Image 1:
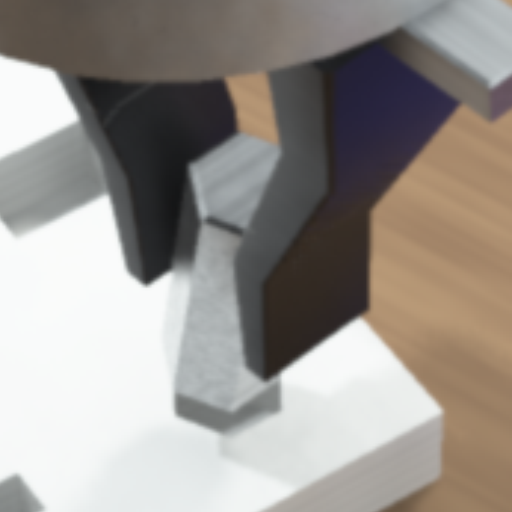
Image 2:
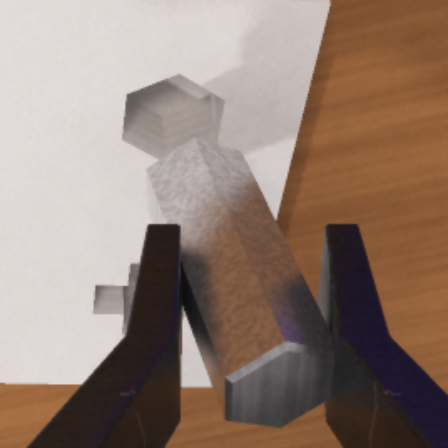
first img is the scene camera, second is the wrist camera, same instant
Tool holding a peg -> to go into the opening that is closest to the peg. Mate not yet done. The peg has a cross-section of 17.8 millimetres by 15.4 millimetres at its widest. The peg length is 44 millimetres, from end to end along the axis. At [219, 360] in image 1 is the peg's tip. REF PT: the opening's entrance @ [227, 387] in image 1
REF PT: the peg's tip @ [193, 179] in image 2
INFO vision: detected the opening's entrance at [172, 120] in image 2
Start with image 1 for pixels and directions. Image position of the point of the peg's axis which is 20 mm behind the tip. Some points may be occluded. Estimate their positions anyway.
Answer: [234, 284]
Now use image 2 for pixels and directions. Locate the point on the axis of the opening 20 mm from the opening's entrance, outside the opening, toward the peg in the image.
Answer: [181, 202]
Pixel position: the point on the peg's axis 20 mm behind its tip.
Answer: [229, 265]
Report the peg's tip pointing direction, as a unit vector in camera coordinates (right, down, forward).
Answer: [-0.28, -0.68, 0.68]
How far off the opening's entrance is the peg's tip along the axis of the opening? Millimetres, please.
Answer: 11.1 mm
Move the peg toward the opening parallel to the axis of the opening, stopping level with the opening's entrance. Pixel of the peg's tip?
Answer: [188, 135]
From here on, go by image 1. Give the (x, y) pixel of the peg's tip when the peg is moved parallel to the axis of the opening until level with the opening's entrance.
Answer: [221, 409]
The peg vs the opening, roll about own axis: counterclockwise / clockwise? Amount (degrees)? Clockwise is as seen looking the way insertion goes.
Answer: counterclockwise, 8 deg
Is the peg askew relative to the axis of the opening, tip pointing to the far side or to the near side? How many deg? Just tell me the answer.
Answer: far side, 8 deg
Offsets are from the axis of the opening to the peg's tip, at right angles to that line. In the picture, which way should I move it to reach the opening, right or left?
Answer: right
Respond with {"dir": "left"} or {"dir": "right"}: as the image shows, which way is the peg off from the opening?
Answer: {"dir": "left"}
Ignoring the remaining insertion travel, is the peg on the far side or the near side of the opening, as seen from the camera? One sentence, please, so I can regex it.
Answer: It is on the near side.
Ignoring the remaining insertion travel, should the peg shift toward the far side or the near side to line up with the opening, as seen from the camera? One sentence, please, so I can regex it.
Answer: It should shift toward the far side.
